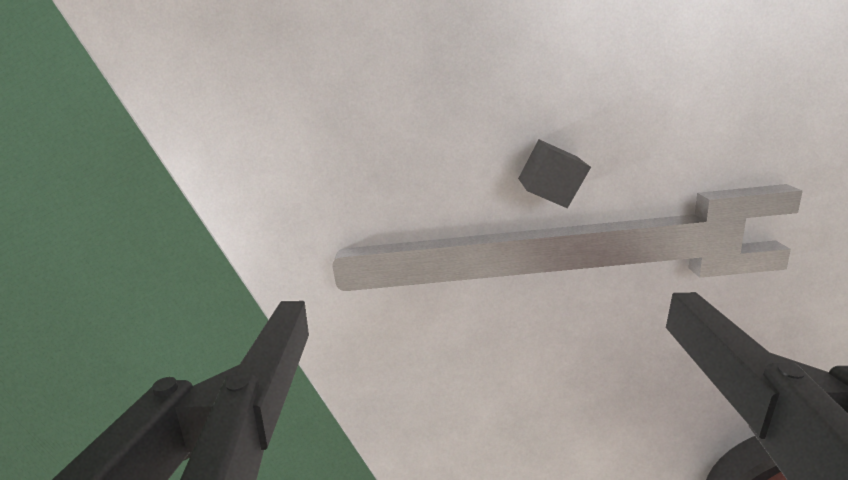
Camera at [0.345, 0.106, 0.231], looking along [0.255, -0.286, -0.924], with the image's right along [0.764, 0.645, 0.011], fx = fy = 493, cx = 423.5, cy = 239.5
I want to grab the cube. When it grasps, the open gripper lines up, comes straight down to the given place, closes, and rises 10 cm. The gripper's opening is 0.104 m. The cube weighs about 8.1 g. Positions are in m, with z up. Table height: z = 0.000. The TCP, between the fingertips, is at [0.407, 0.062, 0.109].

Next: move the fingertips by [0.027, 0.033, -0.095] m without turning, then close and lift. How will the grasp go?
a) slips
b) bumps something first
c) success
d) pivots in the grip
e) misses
c

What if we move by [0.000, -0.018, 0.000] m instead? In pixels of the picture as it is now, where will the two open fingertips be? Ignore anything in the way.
[271, 359] and [620, 352]

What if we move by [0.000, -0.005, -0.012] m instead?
[307, 308] and [639, 301]

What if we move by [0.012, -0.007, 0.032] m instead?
[306, 436] and [742, 426]

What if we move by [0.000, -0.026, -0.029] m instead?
[282, 323] and [573, 316]

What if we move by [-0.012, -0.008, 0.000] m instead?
[255, 314] and [618, 306]

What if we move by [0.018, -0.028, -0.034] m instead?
[322, 345] and [598, 339]
